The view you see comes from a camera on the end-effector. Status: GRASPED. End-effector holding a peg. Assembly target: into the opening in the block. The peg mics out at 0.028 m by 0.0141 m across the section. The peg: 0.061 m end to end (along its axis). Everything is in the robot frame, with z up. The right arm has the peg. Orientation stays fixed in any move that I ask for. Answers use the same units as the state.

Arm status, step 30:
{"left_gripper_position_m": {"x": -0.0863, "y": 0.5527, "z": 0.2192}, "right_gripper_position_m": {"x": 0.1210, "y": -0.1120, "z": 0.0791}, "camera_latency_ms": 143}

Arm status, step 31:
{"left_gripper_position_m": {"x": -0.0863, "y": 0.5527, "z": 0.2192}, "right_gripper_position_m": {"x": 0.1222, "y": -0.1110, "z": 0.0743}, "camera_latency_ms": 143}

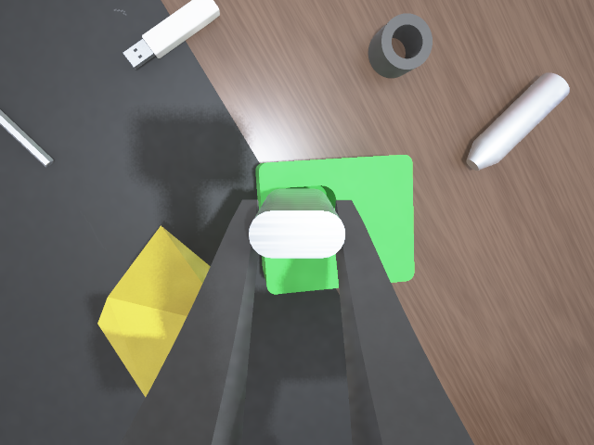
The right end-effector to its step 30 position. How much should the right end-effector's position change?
{"x": -0.0012, "y": -0.0010, "z": 0.0048}

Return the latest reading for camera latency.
143 ms

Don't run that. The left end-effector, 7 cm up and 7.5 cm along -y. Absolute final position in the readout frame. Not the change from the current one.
{"x": -0.0863, "y": 0.4777, "z": 0.2892}
